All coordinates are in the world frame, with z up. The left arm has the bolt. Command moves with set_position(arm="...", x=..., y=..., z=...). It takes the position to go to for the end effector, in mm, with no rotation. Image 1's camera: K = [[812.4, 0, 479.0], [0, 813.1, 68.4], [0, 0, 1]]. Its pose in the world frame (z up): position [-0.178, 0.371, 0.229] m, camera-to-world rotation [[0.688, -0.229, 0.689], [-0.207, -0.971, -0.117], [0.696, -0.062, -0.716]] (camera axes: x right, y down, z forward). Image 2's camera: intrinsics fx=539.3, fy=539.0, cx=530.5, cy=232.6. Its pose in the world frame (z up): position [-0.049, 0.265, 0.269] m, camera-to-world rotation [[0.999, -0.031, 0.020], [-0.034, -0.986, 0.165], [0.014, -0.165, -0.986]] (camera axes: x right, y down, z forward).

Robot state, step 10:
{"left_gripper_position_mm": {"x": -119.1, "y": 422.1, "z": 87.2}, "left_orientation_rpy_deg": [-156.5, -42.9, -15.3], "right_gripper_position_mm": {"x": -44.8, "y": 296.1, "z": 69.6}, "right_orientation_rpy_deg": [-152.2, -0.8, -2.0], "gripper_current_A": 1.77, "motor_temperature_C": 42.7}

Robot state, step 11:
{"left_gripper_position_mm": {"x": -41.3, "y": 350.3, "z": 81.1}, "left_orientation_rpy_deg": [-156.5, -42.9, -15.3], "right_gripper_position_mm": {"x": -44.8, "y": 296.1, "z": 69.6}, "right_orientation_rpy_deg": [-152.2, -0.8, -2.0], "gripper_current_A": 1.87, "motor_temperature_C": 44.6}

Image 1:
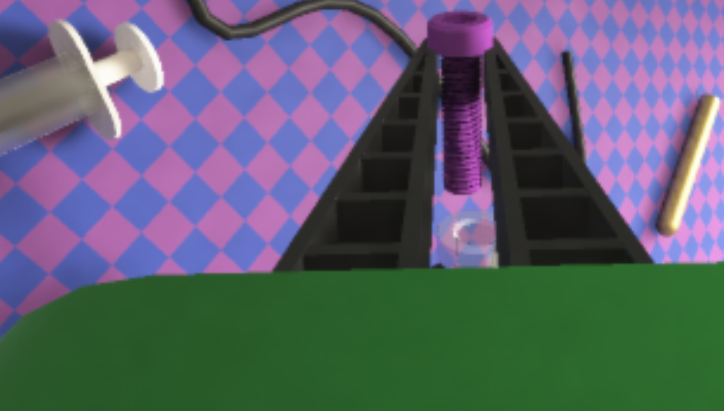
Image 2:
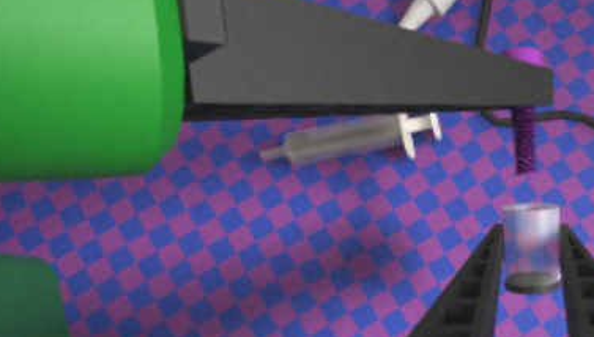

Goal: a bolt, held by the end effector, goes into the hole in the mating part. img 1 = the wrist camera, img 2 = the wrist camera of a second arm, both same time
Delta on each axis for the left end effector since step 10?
{"x": 77.8, "y": -71.8, "z": -6.1}

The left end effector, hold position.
set_position(arm="left", x=-41.3, y=350.3, z=81.1)

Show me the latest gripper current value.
1.87 A
